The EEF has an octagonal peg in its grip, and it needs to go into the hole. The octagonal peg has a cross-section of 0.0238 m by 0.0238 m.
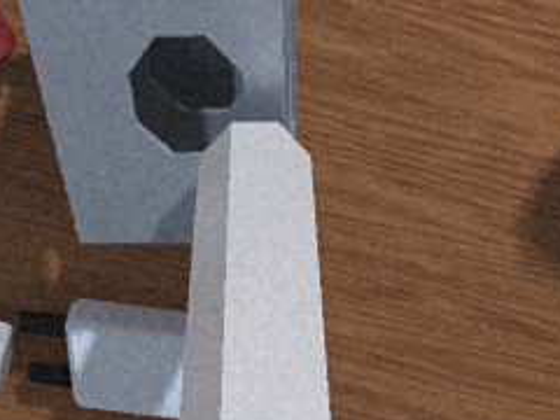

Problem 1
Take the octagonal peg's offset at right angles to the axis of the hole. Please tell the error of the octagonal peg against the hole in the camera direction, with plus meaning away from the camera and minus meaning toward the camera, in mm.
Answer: +7 mm

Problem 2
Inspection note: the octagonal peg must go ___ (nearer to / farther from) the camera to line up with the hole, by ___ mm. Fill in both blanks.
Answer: Nearer to, 7 mm

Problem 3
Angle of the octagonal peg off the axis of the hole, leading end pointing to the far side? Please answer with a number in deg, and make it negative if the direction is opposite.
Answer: 1.3

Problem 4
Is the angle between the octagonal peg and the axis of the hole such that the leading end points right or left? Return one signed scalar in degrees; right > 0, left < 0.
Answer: -4.8

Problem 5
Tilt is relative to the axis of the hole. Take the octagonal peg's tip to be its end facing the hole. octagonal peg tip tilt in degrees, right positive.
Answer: -4.8

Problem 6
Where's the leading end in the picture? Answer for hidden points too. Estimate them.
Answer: x=255, y=175

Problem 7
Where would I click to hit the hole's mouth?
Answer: x=187, y=99

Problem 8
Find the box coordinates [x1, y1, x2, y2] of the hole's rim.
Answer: [128, 35, 245, 157]

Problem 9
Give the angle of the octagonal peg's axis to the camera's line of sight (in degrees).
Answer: 28.9°

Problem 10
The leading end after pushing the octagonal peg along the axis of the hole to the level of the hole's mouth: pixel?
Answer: x=258, y=156
